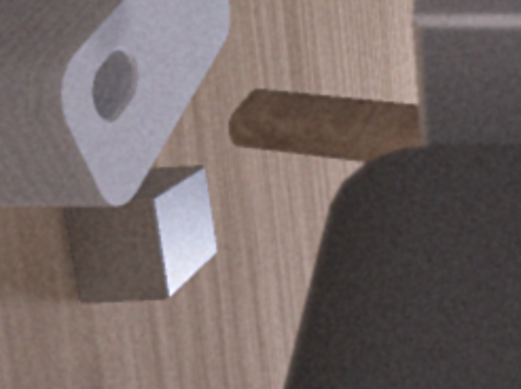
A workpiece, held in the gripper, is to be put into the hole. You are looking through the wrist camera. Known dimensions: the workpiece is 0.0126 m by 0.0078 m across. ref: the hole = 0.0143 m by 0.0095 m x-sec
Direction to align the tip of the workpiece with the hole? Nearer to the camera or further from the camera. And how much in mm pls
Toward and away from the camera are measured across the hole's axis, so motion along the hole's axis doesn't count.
nearer, 2.3 mm

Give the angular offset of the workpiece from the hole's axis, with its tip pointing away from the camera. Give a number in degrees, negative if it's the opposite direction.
13.4

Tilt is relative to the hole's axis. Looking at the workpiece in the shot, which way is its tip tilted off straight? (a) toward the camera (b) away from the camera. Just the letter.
b

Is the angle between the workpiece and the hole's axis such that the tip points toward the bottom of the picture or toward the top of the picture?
up

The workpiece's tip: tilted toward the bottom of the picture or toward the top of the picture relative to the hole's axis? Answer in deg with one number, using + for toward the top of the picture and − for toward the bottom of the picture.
5.3

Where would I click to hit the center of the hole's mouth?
[116, 83]

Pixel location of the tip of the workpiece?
[247, 117]

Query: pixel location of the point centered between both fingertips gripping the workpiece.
[511, 118]

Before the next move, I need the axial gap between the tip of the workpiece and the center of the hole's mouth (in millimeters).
22.9 mm

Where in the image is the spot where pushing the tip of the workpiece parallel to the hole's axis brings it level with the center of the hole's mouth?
[123, 116]

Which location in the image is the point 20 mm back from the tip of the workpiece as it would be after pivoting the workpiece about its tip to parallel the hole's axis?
[355, 117]
